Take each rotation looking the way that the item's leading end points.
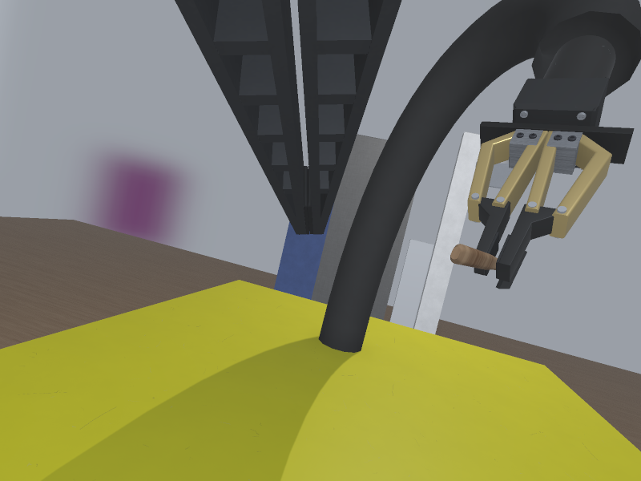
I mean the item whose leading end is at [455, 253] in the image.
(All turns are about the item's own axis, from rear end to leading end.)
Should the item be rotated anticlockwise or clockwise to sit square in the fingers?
Clockwise
